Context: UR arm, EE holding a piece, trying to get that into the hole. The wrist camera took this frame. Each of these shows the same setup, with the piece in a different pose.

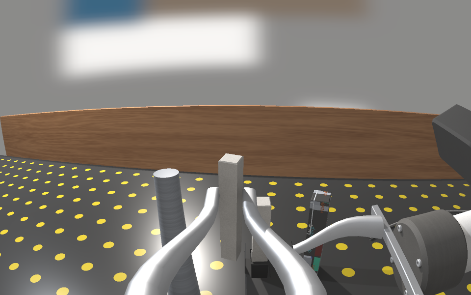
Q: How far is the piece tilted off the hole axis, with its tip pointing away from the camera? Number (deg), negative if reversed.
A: 0
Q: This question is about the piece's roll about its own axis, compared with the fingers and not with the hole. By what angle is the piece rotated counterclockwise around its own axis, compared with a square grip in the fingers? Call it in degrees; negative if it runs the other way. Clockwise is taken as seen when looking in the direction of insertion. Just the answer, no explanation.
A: -19
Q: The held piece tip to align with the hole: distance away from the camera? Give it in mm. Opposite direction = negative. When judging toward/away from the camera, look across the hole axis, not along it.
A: -10.2
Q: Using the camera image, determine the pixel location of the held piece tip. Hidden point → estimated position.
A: [231, 254]

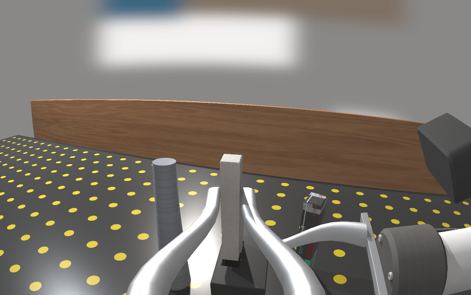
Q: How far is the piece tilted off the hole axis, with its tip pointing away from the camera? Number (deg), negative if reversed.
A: 0
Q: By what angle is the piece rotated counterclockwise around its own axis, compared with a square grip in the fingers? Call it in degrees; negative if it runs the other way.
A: -8
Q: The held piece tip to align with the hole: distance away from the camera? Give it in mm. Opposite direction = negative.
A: -0.2
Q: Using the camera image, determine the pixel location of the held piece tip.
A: [231, 255]

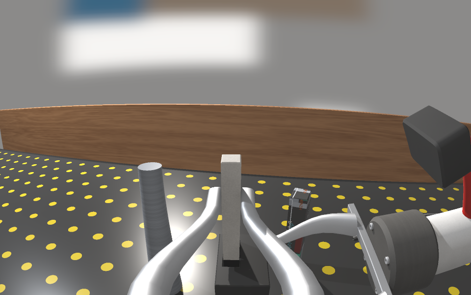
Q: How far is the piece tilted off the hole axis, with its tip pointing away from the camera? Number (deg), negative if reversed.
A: 0
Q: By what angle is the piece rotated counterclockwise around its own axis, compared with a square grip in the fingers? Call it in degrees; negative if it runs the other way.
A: 0
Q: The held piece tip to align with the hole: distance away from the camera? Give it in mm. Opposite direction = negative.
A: 0.0
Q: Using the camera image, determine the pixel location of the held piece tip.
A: [231, 254]

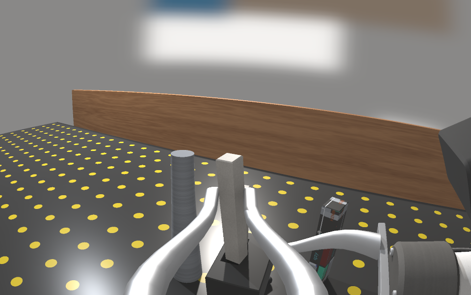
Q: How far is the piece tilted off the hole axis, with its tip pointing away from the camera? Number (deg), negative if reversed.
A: -3
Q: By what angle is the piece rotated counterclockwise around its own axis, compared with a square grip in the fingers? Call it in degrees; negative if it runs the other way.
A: -31
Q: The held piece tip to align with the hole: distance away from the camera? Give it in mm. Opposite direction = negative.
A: 0.9
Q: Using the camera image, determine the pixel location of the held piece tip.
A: [236, 257]

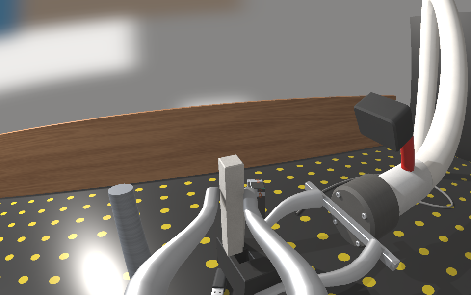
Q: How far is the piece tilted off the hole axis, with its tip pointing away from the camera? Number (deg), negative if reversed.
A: 6
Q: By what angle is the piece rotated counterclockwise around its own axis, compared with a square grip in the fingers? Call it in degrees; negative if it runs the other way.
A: 23
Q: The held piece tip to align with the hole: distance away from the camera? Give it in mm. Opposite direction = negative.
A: 5.4
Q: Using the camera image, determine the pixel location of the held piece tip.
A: [232, 249]

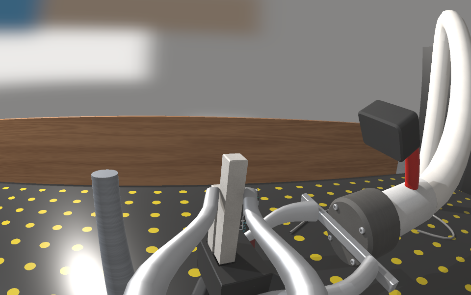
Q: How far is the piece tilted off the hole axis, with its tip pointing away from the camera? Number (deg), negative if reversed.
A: 0
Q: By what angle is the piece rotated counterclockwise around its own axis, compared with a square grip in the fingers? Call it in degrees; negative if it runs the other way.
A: 23
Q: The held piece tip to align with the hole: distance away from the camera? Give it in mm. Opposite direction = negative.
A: -0.1
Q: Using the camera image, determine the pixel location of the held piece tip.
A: [224, 258]
